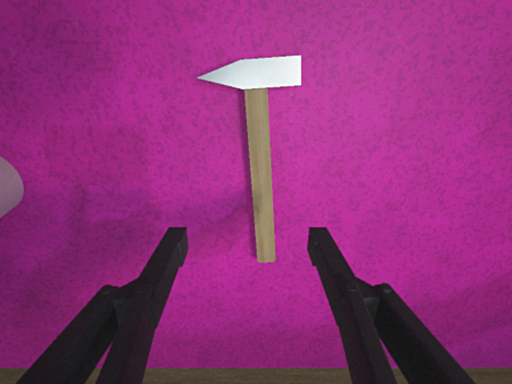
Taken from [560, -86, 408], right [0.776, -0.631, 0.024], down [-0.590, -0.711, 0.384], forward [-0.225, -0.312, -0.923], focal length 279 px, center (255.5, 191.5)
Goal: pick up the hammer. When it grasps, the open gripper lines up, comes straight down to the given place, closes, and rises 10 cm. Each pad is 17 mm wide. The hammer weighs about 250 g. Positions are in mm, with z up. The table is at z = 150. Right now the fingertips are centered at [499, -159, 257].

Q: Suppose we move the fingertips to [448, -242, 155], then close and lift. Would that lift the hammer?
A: No.

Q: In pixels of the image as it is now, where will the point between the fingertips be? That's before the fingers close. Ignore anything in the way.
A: [261, 264]

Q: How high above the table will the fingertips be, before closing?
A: 5 mm
